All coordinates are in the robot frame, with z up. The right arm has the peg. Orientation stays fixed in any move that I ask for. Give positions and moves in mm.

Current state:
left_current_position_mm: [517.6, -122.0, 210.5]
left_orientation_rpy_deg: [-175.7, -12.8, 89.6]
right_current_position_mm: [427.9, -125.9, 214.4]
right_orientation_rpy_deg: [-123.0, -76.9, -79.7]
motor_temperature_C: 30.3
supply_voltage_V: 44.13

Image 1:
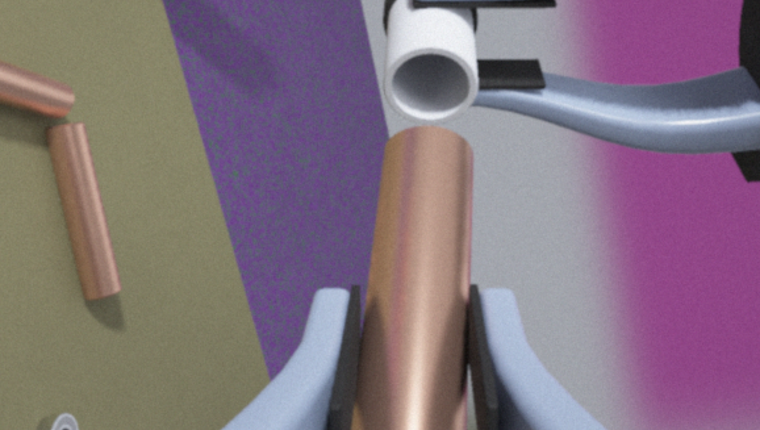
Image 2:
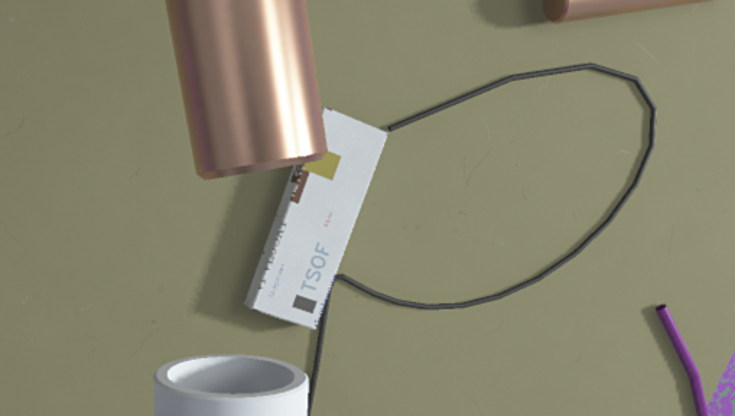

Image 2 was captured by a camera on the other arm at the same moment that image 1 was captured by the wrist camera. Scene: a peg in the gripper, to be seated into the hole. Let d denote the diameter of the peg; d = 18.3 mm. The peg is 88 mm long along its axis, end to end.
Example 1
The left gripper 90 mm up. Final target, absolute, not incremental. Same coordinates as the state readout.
[517.6, -122.0, 300.5]
